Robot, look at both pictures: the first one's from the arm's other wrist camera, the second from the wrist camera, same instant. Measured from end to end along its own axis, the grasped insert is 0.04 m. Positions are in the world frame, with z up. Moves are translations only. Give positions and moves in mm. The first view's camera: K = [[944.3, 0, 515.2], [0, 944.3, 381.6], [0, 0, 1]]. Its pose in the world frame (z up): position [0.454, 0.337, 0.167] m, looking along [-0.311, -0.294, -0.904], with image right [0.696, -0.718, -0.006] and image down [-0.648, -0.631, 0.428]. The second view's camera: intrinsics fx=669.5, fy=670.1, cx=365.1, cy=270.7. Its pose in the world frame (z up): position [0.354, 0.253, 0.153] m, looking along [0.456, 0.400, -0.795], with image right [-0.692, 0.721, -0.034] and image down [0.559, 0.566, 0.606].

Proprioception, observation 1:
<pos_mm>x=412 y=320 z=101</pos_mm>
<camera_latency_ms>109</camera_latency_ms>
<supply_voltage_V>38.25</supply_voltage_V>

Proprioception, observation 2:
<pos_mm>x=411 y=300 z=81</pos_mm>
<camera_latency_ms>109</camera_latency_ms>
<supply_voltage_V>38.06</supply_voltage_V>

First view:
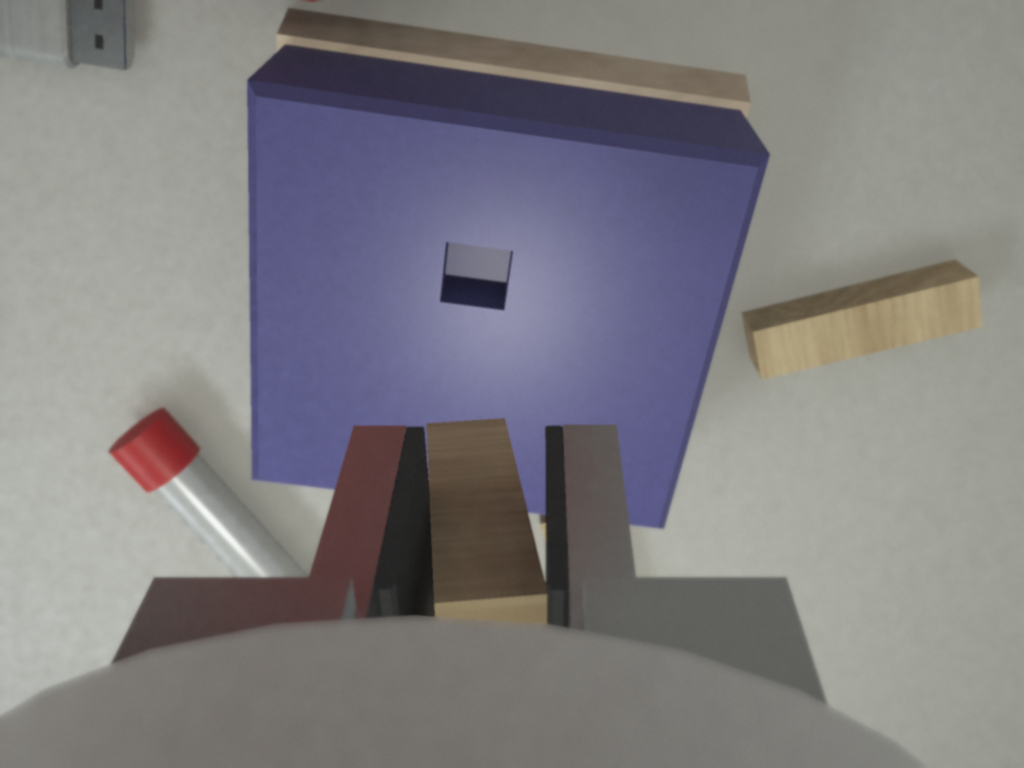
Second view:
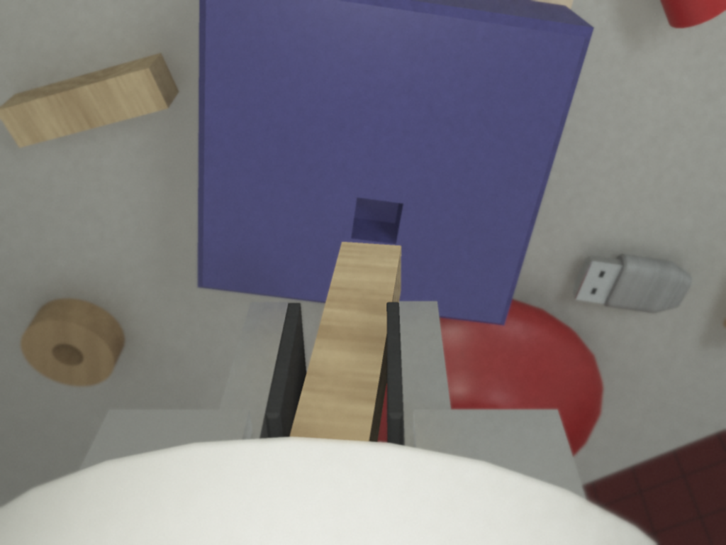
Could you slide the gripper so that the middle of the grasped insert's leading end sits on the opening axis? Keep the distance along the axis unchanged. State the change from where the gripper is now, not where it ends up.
x=6 y=7 z=1
